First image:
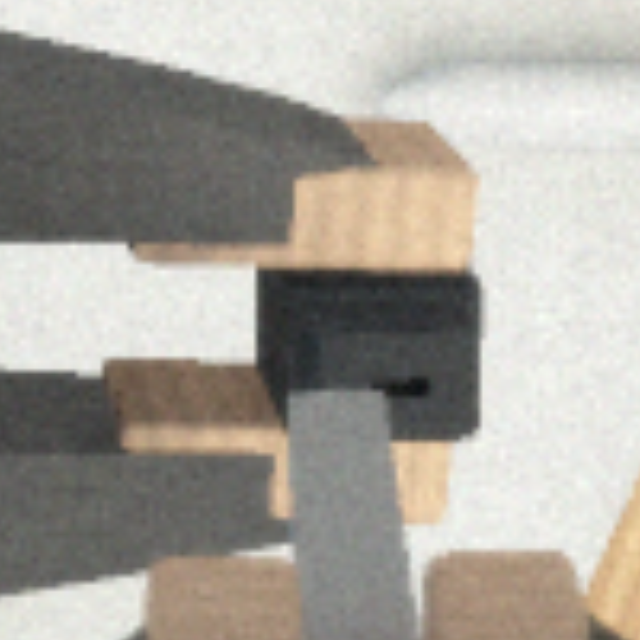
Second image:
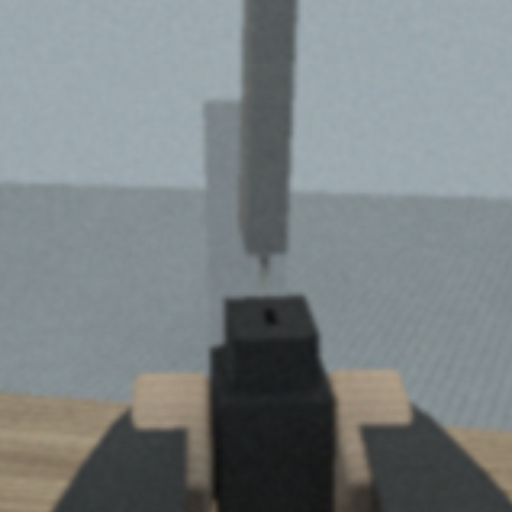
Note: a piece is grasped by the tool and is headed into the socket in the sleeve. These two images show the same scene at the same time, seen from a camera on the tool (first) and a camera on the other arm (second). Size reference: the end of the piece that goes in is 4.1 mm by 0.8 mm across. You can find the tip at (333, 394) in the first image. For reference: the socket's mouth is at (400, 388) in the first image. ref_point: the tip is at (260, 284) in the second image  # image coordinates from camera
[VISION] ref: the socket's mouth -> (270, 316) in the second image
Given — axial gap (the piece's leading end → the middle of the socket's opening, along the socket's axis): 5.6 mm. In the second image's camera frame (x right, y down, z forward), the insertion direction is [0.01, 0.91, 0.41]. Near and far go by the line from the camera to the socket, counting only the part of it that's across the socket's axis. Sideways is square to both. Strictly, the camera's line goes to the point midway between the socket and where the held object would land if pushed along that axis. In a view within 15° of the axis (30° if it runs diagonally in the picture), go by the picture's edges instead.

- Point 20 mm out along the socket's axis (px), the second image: (270, 118)
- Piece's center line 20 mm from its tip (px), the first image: (343, 497)
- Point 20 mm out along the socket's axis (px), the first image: (456, 480)
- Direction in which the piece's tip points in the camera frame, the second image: [-0.02, 0.85, 0.53]
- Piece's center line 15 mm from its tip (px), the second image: (265, 133)

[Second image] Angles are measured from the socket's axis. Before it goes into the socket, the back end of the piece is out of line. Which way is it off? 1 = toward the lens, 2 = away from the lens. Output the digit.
1

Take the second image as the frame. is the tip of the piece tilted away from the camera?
yes
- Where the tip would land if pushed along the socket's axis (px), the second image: (260, 339)
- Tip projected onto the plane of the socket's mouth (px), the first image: (320, 370)

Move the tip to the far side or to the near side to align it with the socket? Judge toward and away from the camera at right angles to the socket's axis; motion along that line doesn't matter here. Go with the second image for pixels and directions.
Far side

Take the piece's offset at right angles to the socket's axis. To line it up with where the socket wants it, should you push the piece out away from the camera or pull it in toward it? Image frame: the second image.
Push out
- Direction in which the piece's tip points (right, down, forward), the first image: [-0.03, -0.39, 0.92]

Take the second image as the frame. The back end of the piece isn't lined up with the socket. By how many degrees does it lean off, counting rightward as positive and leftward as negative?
+2°

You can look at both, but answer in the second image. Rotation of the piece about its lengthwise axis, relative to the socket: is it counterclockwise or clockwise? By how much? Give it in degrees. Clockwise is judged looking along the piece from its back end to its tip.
Hard to tell from this view: somewhere between 3° clockwise and 25° counterclockwise. A closer look or another angle would help.

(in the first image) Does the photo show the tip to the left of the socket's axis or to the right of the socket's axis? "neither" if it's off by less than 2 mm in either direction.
Left

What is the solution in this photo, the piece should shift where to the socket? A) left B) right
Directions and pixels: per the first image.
B
